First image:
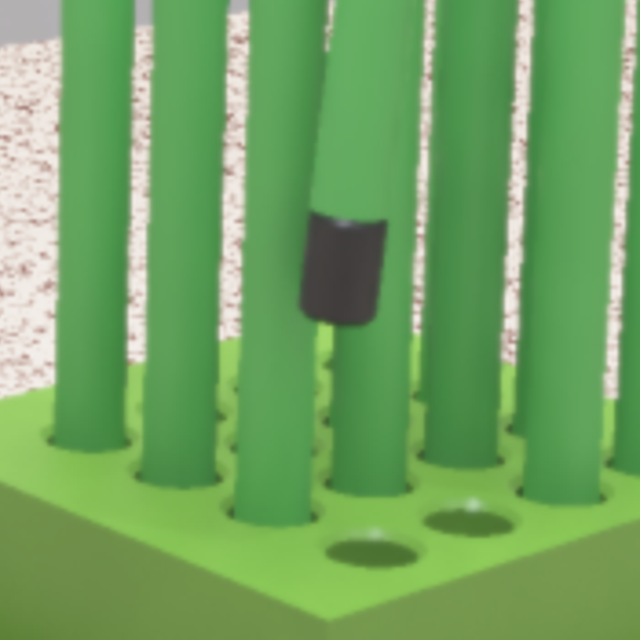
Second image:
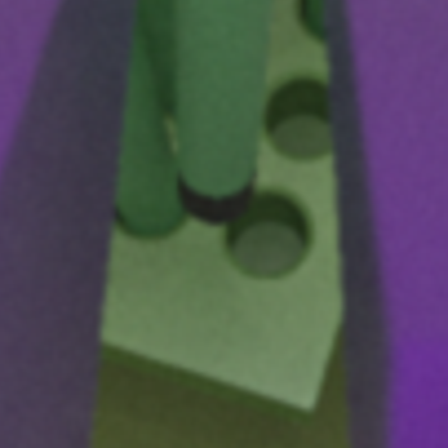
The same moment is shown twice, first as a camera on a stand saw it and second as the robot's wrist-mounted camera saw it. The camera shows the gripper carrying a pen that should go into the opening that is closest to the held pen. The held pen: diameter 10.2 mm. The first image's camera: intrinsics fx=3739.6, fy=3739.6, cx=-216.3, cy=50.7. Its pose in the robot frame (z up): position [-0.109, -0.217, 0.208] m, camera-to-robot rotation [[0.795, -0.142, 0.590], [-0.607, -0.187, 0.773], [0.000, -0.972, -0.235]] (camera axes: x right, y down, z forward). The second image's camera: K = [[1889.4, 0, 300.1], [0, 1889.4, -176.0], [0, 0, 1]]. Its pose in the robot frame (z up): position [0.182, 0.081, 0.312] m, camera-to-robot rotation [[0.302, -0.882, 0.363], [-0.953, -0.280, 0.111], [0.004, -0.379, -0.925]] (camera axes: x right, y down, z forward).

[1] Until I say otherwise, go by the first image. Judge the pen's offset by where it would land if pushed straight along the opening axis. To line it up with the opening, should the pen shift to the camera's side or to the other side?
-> the camera's side

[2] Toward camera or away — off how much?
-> 2.9 mm away from the camera.

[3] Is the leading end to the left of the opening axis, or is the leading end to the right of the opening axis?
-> left

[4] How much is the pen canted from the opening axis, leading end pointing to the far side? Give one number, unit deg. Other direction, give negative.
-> -3

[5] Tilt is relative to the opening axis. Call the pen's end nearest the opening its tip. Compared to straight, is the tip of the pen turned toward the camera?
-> Yes

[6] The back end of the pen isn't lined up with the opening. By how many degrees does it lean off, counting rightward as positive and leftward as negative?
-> +5°
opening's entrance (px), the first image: [372, 548]
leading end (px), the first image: [336, 318]
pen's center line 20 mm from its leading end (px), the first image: [354, 167]
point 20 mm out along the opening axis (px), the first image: [377, 401]
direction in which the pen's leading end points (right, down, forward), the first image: [-0.09, 0.98, 0.19]
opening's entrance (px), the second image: [266, 231]
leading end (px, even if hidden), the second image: [216, 189]
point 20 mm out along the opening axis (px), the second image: [265, 205]
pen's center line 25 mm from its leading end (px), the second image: [218, 129]
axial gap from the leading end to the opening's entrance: 30.0 mm
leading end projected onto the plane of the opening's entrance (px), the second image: [223, 230]
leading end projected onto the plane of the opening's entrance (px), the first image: [328, 537]

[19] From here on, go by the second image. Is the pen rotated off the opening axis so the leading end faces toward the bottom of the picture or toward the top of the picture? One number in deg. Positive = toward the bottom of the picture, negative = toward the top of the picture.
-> 5

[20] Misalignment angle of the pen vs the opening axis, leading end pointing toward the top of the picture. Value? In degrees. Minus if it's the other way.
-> -5
